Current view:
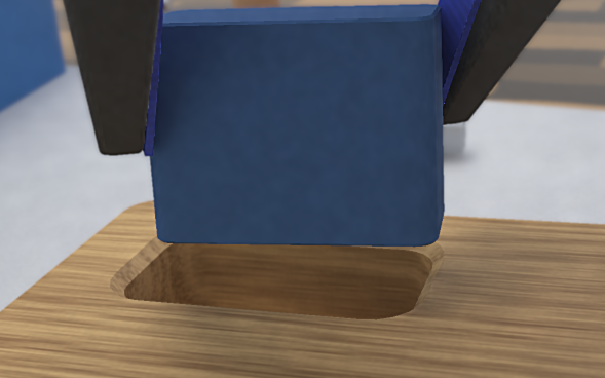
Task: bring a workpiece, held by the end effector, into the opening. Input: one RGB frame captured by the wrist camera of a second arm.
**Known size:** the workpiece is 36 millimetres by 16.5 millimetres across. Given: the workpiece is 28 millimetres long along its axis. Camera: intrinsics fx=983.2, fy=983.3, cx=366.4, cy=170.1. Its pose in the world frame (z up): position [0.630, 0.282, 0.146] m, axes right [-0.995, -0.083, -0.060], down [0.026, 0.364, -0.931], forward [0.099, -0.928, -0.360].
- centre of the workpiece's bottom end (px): (304, 225)
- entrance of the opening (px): (278, 265)
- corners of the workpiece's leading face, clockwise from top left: (151, 244), (191, 205), (445, 207), (437, 248)
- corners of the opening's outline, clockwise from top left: (107, 291), (178, 225), (439, 241), (404, 316)
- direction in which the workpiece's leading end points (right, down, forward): [0.04, 0.97, 0.26]
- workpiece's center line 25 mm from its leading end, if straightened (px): (287, 38)
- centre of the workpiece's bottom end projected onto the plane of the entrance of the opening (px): (309, 281)

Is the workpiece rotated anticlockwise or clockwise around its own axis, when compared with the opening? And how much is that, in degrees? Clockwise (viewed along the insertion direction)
anticlockwise, 7.6 deg

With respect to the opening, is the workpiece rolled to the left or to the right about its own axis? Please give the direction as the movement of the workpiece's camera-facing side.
right

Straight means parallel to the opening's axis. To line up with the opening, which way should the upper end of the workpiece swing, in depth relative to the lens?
Toward the lens

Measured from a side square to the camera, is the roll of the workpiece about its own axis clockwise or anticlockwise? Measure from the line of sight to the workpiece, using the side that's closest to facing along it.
clockwise

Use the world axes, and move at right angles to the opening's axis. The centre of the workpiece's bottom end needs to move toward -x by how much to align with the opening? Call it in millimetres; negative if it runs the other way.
-5.1

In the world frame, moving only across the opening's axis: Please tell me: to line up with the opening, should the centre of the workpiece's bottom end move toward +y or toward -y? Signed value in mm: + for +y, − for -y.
-4.9

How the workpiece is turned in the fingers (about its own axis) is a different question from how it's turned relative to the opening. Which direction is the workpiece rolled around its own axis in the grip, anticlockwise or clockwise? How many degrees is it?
clockwise, 30.4 deg

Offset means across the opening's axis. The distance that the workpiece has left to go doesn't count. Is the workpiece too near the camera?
Yes

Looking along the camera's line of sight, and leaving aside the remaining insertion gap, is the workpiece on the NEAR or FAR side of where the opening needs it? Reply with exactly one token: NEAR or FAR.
NEAR

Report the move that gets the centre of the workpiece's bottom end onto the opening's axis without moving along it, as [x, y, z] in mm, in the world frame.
[5.1, -4.9, 0.0]

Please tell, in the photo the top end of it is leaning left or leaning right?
right

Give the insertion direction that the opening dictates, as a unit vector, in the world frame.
[0.00, 0.00, -1.00]
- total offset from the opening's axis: 7.1 mm
